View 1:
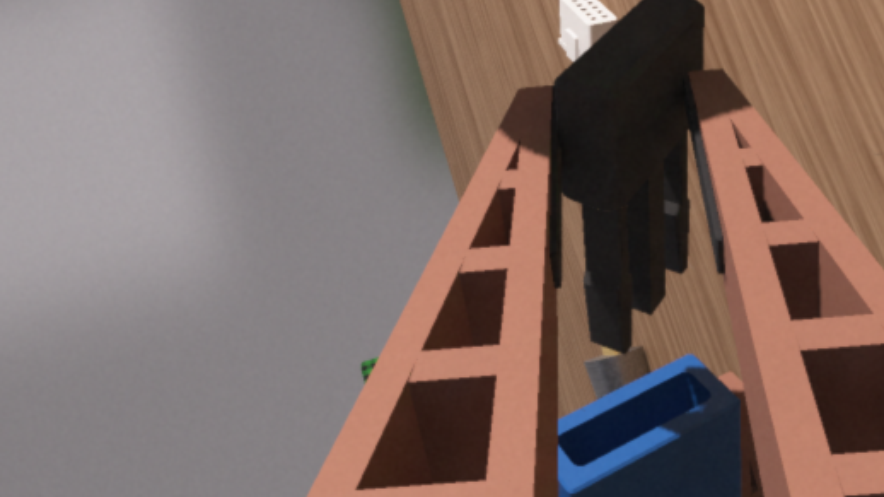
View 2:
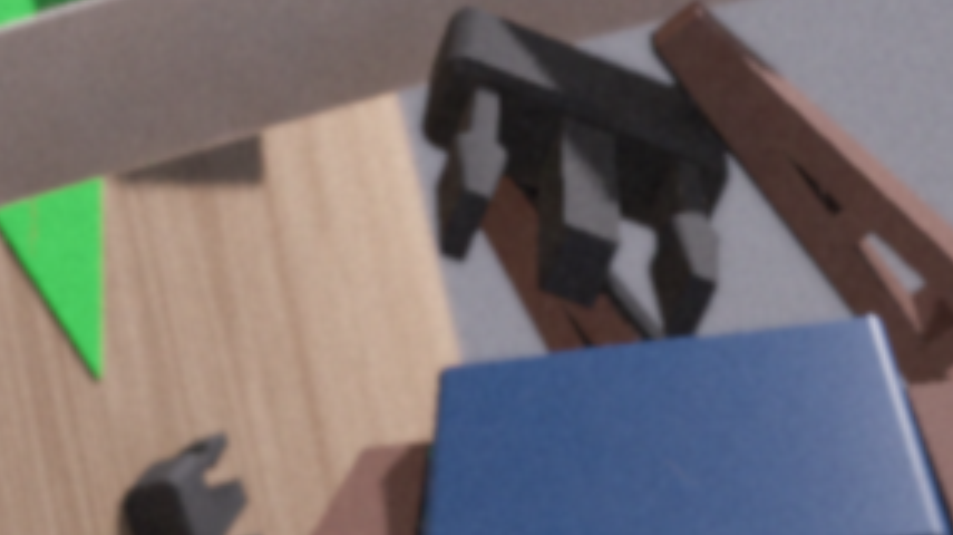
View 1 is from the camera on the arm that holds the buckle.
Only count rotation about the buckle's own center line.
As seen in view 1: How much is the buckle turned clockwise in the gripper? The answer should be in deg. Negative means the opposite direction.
30.9
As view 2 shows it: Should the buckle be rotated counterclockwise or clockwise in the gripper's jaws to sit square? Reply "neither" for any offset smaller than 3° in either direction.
clockwise
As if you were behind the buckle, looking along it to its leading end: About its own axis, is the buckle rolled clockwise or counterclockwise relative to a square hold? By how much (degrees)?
clockwise, 30.9°
